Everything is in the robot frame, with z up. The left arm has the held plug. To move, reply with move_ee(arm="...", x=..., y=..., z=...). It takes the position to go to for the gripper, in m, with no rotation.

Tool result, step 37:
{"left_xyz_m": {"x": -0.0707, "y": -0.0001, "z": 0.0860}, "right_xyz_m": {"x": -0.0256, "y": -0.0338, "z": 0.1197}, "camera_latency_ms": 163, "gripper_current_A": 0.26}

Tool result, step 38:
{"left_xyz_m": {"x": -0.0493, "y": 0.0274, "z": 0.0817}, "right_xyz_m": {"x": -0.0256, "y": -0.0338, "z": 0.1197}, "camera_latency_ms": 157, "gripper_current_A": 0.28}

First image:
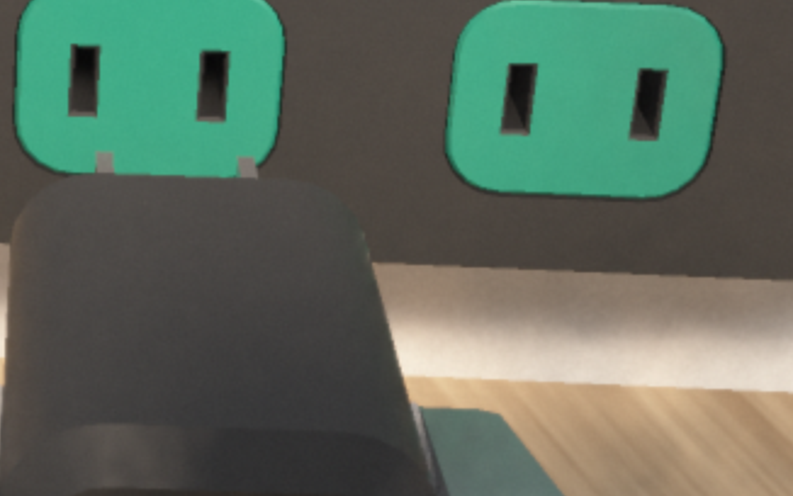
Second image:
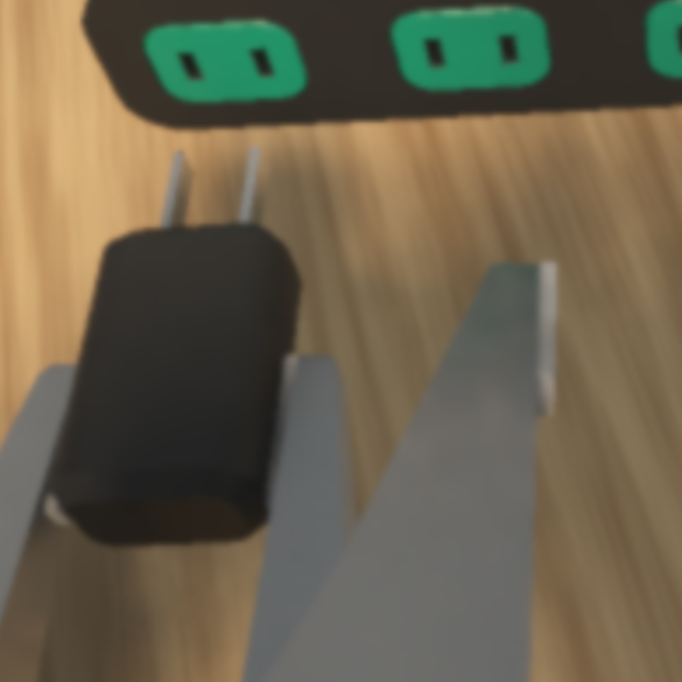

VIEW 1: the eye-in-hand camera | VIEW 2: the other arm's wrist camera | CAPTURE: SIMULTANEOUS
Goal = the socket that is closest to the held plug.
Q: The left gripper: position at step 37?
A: {"x": -0.0707, "y": -0.0001, "z": 0.0860}
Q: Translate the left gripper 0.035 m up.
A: move_ee(arm="left", x=-0.0493, y=0.0274, z=0.1167)
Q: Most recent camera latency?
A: 157 ms
